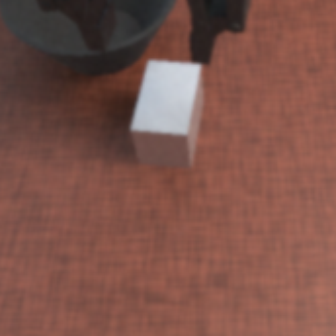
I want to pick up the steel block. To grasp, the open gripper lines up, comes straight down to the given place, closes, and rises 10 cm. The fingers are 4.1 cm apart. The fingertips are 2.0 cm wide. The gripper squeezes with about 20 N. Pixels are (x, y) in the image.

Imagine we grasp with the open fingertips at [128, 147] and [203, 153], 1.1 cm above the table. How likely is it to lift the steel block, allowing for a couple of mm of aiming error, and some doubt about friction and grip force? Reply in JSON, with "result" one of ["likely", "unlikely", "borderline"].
{"result": "likely"}
